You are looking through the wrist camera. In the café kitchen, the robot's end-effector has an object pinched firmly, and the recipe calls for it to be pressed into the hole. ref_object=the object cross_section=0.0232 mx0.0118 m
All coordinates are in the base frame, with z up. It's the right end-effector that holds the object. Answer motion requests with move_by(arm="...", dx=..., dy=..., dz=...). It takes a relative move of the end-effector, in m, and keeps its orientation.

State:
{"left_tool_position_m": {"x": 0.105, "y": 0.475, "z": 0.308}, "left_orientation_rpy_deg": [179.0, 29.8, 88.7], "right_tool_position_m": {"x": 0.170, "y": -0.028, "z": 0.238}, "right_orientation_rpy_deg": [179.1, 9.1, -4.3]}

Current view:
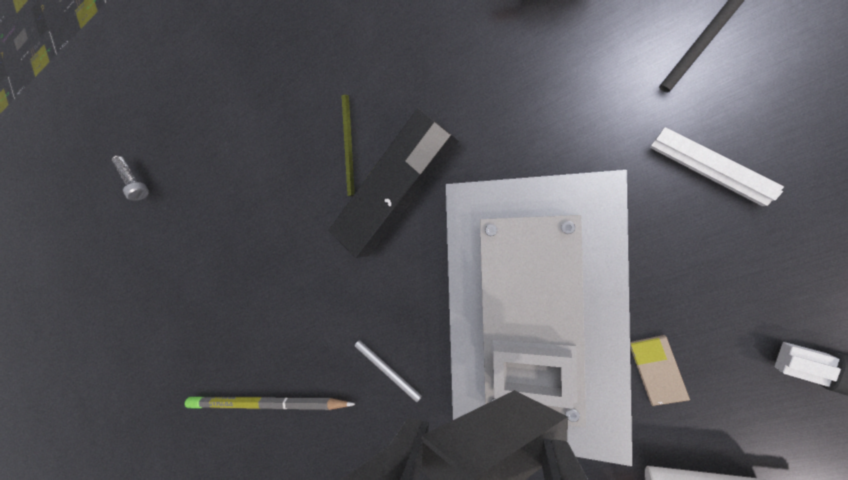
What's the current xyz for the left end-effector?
{"x": 0.105, "y": 0.475, "z": 0.308}
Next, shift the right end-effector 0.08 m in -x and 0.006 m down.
move_by(arm="right", dx=-0.080, dy=0.000, dz=-0.006)
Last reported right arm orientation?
[179.1, 9.1, -4.3]
